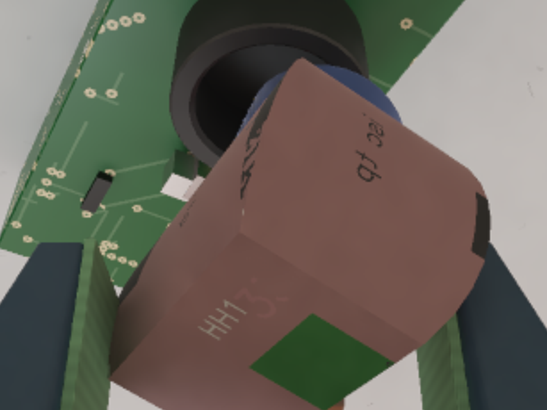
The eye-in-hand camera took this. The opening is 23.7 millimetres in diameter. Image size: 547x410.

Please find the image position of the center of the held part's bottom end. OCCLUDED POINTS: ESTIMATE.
(326, 129)
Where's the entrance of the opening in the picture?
(270, 112)
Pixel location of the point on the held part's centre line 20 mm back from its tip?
(296, 219)
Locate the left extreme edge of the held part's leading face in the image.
(255, 121)
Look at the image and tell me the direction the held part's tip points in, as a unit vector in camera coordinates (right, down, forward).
[0.26, -0.64, 0.73]
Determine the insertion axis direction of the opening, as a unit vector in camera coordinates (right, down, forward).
[0.00, -0.70, 0.71]
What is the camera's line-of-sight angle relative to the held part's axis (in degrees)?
37.9°
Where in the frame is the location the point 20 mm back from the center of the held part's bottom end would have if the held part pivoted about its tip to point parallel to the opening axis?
(334, 228)
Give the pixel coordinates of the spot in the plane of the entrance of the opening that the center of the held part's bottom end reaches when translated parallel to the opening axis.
(324, 107)
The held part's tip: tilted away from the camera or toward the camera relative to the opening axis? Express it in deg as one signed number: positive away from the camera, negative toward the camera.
4.2
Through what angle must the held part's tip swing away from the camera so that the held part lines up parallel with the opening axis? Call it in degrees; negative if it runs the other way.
-4.2
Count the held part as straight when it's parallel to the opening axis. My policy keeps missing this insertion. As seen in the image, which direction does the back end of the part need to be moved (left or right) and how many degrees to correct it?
Right, 14.4 degrees
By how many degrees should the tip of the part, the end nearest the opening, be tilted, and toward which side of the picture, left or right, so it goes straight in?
14.4° to the left
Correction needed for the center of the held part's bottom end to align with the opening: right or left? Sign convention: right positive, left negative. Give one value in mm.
-8.4
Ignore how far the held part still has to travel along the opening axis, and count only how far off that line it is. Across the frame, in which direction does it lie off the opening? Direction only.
right
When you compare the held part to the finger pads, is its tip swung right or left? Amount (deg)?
right, 14.8°
